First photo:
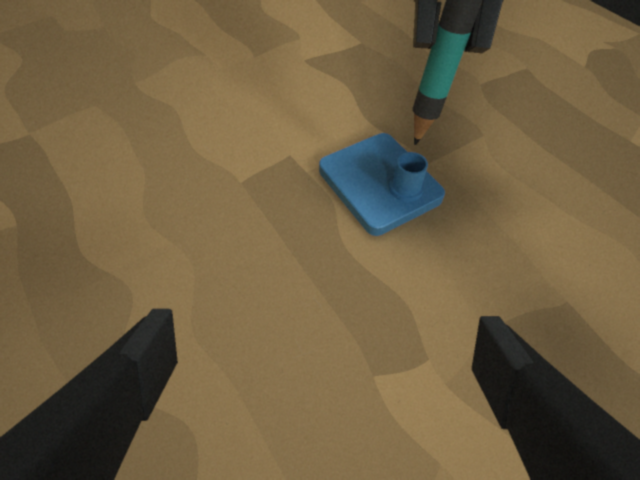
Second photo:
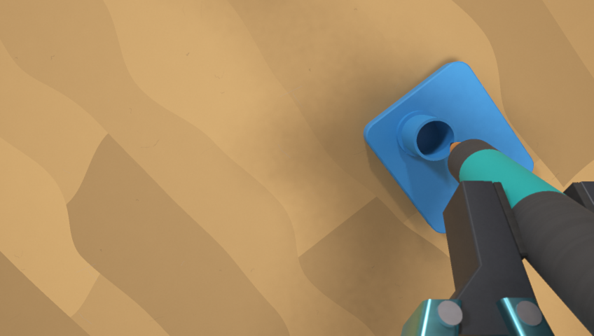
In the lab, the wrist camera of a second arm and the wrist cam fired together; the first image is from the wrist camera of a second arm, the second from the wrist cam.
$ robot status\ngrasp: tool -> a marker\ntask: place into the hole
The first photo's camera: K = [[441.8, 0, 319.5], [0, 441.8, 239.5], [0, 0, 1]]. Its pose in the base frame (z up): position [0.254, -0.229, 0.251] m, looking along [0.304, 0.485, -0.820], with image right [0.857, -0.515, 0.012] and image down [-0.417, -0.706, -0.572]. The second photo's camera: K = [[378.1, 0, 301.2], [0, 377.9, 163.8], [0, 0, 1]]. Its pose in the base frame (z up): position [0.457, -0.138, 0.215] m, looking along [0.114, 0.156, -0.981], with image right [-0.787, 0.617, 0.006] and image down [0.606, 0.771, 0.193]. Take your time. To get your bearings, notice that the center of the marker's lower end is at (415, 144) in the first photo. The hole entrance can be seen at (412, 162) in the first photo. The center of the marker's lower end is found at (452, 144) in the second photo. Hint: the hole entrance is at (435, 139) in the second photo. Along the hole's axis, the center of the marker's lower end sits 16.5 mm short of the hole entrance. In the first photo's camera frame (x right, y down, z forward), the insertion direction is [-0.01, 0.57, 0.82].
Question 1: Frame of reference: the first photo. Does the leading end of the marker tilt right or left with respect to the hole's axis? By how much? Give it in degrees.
Left, 4 deg
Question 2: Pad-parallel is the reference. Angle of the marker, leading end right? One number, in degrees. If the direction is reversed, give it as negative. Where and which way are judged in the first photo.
-5
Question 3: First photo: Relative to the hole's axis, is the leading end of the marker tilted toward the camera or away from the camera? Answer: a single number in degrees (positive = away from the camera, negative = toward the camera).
-8
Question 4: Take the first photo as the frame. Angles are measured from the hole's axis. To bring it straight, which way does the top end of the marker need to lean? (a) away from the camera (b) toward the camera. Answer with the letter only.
b
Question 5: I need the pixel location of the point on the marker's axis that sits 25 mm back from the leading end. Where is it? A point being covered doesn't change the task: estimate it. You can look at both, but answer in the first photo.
(426, 110)
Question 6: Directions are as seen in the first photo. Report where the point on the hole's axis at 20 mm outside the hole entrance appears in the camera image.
(418, 140)
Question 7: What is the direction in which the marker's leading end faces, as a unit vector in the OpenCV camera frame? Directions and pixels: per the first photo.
[-0.11, 0.65, 0.75]
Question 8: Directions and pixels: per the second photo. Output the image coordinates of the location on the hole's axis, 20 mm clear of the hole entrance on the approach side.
(452, 145)
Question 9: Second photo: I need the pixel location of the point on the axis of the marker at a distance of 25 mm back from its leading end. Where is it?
(472, 161)
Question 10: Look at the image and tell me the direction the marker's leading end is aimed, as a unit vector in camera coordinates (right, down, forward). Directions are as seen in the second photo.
[0.08, -0.31, 0.95]
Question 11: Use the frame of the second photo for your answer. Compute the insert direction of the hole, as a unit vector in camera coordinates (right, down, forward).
[-0.01, -0.19, 0.98]
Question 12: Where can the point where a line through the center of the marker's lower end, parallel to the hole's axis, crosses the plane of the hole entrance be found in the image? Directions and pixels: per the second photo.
(438, 139)
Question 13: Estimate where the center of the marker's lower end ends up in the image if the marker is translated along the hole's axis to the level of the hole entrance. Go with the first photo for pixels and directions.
(410, 162)
